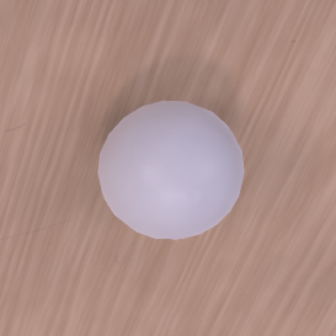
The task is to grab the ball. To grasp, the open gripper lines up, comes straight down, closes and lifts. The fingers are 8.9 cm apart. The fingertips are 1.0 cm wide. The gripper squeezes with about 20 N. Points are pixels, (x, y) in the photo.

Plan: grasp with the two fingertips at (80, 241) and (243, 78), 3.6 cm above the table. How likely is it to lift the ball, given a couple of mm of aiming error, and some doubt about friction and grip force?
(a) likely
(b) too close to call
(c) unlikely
b
